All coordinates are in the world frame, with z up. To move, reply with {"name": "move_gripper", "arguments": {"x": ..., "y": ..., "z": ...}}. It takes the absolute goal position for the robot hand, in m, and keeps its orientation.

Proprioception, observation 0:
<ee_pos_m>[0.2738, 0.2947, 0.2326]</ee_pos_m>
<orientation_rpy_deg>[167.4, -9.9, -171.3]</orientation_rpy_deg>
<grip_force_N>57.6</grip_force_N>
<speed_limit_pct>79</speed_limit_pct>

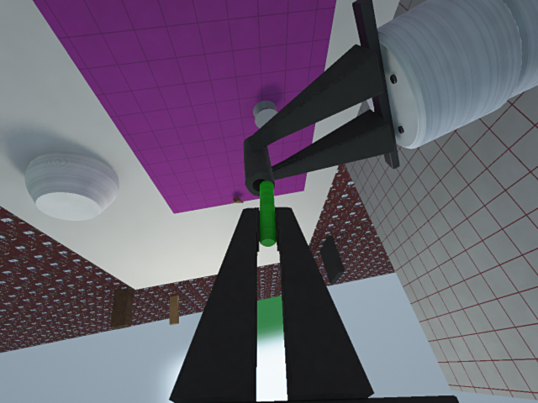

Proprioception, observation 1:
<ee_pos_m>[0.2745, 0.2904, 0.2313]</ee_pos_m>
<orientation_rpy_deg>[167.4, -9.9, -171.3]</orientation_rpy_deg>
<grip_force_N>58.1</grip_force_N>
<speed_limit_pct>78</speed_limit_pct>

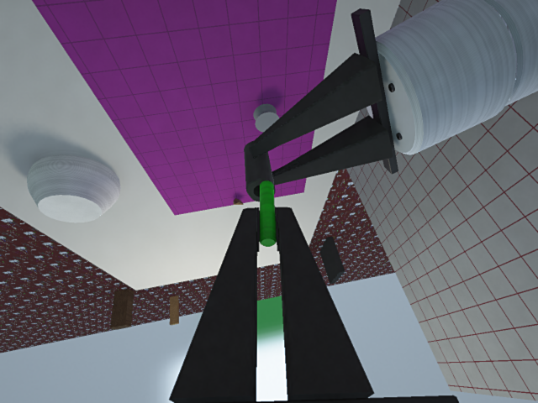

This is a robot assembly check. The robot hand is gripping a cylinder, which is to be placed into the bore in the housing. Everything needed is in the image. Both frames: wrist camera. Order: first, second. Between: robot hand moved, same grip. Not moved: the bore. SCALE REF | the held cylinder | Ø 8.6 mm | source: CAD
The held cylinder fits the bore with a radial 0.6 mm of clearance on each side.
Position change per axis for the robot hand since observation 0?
[0.0007, -0.0043, -0.0013]
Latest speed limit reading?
78%
